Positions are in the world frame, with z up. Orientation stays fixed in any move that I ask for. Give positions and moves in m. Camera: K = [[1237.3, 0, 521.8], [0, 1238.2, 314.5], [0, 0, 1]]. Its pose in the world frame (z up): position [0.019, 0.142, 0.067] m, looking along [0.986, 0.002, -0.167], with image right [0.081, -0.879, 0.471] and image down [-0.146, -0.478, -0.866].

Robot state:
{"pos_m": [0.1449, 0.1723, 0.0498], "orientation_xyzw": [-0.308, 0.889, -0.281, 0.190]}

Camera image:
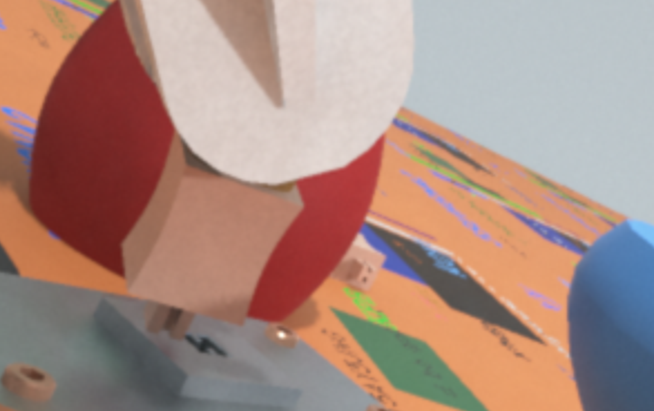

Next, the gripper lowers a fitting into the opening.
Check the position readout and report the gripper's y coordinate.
0.1723

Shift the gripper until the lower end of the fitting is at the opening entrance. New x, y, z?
[0.1503, 0.1686, 0.0487]

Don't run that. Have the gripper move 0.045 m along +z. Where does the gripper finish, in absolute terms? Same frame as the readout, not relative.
[0.1449, 0.1723, 0.0948]
